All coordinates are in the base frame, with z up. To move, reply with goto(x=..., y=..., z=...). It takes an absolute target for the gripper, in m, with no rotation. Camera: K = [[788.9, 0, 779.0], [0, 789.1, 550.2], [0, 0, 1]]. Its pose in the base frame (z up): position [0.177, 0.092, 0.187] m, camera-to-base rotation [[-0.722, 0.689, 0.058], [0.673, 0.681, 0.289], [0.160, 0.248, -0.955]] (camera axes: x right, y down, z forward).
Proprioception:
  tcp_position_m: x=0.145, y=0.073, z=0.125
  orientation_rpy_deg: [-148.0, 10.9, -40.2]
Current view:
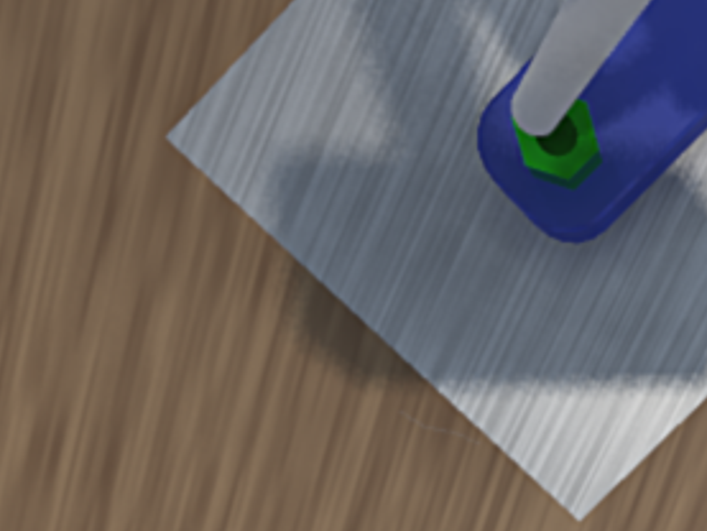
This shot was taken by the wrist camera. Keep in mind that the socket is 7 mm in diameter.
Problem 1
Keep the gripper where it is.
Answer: goto(x=0.145, y=0.073, z=0.125)
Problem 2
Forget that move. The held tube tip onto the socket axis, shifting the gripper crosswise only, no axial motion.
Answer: goto(x=0.143, y=0.072, z=0.125)
